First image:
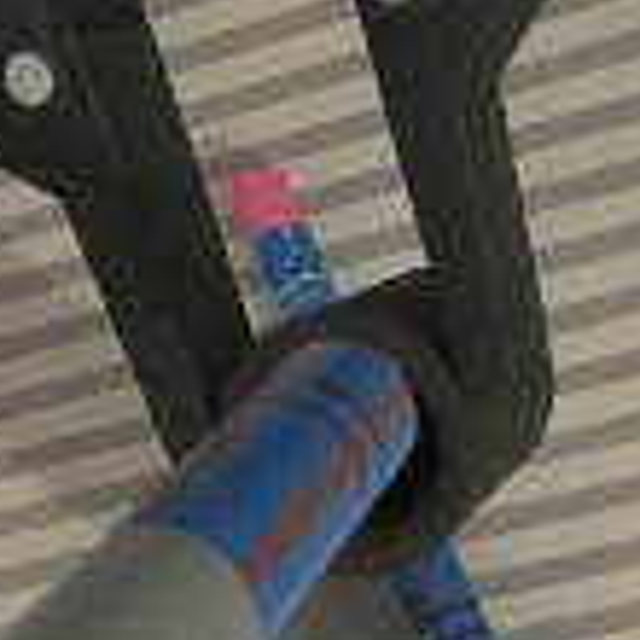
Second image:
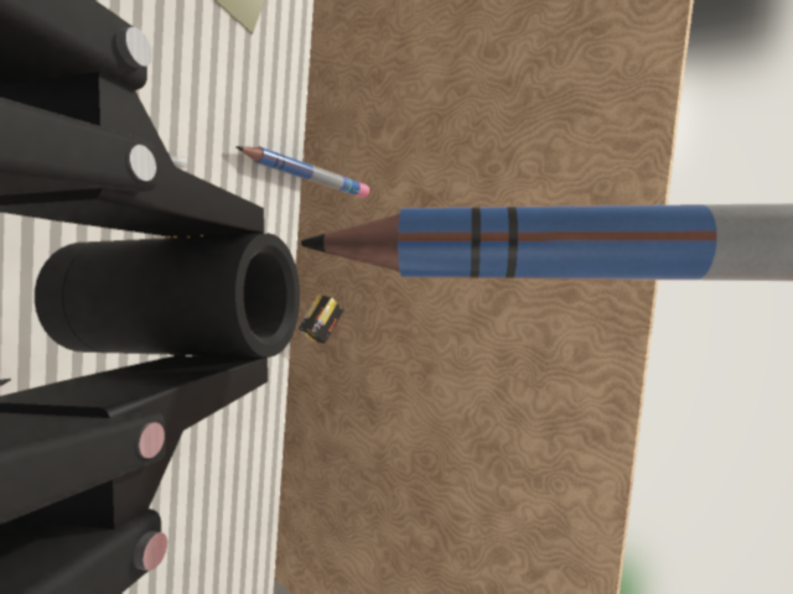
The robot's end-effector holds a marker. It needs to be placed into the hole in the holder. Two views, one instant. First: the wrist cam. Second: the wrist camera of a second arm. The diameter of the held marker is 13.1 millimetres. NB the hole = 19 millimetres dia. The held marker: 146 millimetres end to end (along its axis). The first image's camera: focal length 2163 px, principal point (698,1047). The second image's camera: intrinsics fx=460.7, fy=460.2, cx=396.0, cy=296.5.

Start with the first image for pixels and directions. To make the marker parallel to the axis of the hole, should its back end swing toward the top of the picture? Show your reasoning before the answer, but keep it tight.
Leading end at (392,359)
50 mm back along its center line: (248,522)
If it were straight, that would be at (240,445)
The difference has a component of 78.1 px toward the bottom of the picture
At about 13.52 px/mm, that's 78.1 / 13.52 = 5.8 mm
Its back end leans asin(5.8 / 50) = 7° that way, so its leading end points toward the top of the picture
=> Yes
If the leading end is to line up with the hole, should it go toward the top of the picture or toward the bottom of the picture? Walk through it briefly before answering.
Leading end at (392,359), hole at (347,448)
Gap along the axis ≈ 11.5 mm
Pushed straight in, it lands at (418,344)
Its miss has a component of 104.9 px toward the top of the picture
Scale that way ≈ 10.18 px/mm
Offset = 104.9 / 10.18 = 10.3 mm
=> Down
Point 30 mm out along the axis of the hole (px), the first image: (265,503)
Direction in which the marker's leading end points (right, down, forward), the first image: [0.10, -0.52, 0.85]
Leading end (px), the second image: (302,243)
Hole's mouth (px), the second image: (271,295)
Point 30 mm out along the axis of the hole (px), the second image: (405,293)
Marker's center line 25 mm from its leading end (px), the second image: (430,243)
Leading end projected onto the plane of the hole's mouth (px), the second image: (250,245)
